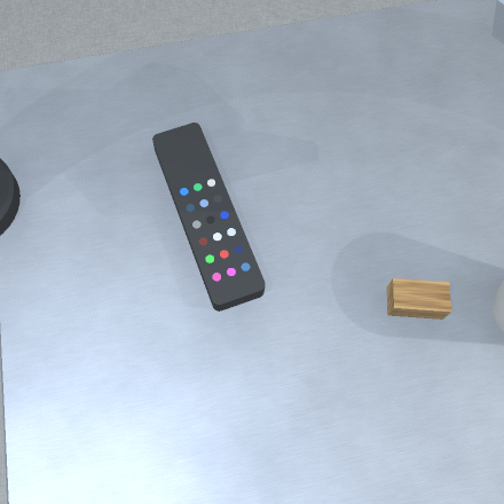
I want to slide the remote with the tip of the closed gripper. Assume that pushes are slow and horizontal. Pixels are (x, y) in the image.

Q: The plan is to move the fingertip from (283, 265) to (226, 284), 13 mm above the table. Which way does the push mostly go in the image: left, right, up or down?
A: left

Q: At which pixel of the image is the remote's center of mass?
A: (206, 212)

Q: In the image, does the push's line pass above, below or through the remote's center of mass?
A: Below it

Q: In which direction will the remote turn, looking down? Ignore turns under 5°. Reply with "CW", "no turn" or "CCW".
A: CW
